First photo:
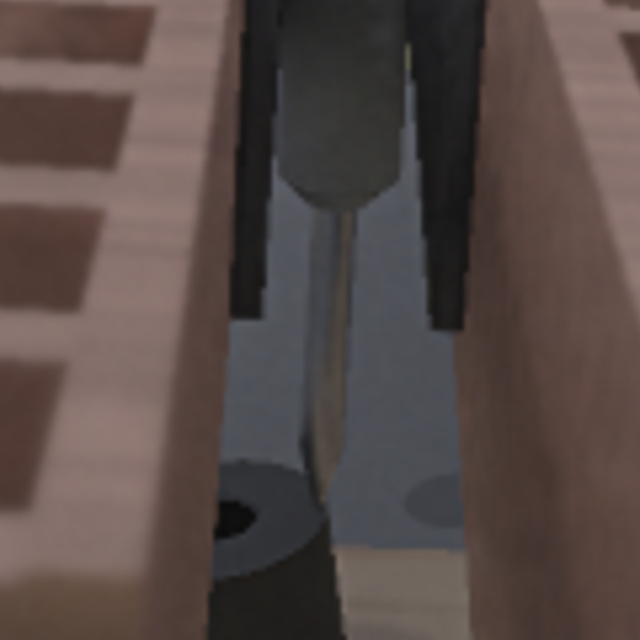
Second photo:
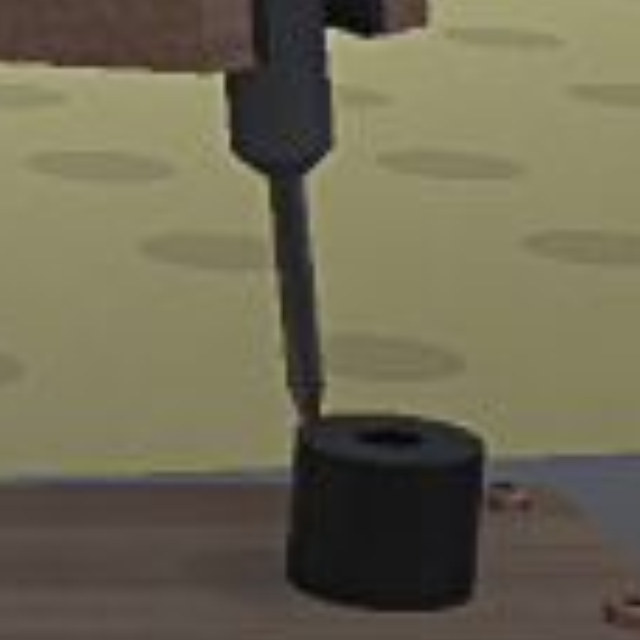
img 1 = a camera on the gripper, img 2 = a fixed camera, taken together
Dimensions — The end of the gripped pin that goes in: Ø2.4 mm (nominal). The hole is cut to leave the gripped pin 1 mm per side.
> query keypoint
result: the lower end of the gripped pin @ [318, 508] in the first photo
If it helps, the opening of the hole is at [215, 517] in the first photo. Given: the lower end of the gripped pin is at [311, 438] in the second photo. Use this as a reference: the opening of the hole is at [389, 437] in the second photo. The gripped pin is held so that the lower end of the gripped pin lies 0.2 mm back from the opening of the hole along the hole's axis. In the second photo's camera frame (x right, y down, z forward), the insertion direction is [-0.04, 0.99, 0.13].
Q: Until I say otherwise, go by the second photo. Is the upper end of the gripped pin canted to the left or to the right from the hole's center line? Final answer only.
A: left
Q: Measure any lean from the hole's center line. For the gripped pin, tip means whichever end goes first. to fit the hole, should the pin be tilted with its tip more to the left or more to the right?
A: left
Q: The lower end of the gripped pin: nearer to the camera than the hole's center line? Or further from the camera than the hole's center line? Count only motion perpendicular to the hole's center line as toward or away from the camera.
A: nearer
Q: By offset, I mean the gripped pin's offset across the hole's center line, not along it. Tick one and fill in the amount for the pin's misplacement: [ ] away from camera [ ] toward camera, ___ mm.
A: Toward camera, 3 mm
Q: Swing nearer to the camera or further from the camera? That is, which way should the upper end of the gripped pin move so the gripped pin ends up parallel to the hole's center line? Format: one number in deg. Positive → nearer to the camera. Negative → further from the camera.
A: -5.1
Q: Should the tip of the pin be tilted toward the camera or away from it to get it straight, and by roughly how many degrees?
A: Toward the camera, 5.1°
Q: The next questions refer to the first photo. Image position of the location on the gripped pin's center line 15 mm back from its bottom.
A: [332, 249]
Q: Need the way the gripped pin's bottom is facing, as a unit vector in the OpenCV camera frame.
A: [-0.04, 0.96, 0.26]
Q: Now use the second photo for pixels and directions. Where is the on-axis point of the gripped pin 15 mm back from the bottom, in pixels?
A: [289, 214]
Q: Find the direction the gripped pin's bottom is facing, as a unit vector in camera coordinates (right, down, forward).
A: [0.12, 0.97, 0.20]
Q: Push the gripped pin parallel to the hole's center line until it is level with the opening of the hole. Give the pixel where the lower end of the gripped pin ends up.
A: [310, 441]
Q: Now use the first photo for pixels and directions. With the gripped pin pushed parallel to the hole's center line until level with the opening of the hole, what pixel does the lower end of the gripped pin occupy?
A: [318, 511]
